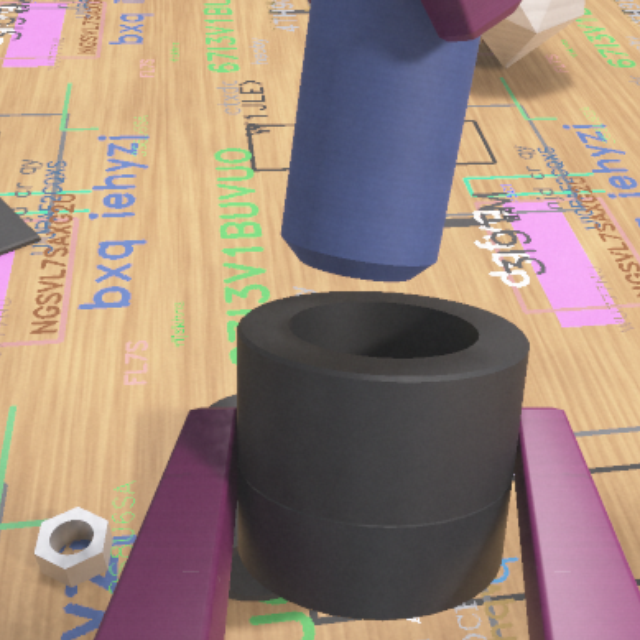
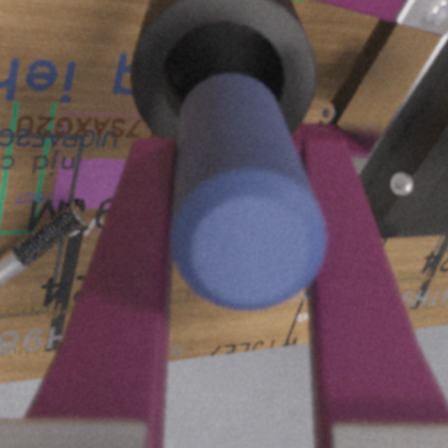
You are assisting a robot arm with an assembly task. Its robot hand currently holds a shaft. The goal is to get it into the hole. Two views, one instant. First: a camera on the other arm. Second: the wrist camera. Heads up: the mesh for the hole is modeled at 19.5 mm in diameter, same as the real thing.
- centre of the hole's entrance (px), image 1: (383, 327)
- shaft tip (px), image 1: (356, 266)
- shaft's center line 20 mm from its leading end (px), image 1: (391, 46)
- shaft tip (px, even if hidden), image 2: (229, 119)
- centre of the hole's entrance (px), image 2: (223, 80)
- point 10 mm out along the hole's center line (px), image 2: (225, 104)
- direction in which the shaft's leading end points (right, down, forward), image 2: [-0.03, -0.29, 0.96]
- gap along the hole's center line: 6.6 mm
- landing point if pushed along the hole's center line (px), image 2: (228, 103)
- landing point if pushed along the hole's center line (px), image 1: (352, 332)
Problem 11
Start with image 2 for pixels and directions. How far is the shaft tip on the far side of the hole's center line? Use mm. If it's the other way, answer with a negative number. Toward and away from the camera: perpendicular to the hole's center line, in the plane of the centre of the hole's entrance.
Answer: +3.8
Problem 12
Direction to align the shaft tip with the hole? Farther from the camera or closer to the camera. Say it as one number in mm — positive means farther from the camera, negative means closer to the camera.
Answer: -3.8
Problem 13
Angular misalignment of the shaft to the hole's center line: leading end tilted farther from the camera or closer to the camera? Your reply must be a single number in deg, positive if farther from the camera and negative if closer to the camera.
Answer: +6.5
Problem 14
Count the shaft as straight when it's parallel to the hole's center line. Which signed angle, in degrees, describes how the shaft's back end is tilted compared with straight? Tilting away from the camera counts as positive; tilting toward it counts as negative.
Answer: -6.5°
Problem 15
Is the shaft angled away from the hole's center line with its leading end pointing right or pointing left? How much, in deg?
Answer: left, 1.3°
